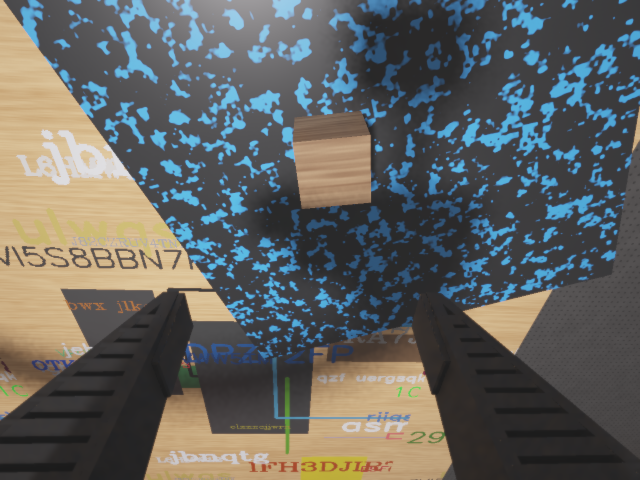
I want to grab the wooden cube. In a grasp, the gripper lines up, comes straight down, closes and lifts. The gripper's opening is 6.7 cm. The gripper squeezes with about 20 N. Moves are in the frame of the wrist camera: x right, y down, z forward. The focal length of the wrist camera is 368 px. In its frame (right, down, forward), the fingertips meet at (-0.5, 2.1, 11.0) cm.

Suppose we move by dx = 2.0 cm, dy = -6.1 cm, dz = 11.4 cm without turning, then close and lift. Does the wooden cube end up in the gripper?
Yes

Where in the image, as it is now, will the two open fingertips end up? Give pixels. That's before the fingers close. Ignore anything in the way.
(290, 172) and (400, 174)

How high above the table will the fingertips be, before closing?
0.7 cm
